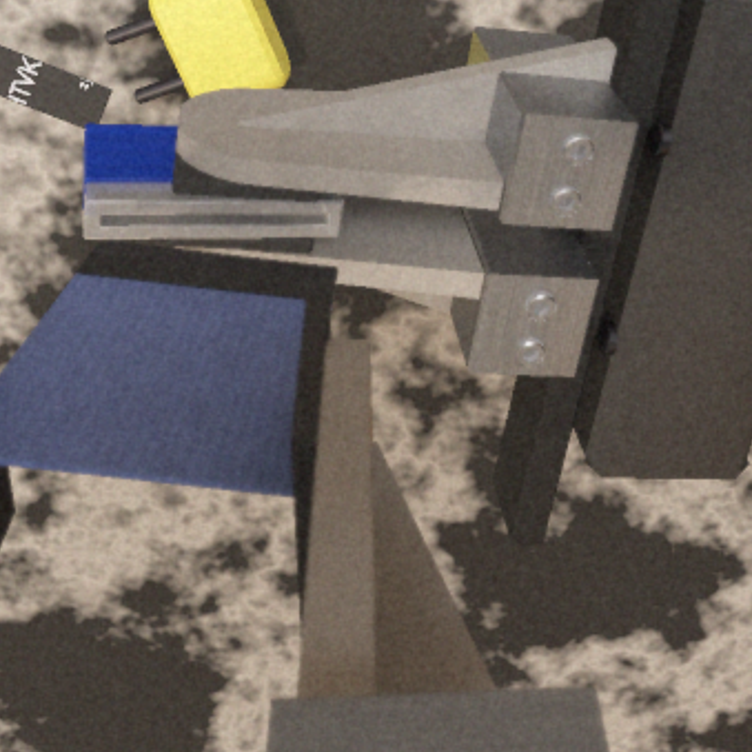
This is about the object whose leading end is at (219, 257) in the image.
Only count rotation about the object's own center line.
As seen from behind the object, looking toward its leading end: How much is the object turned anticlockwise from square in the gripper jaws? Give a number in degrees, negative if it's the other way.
-7.7

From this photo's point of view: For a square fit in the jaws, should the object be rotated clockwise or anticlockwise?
anticlockwise

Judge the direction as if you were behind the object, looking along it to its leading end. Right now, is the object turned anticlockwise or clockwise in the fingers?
clockwise
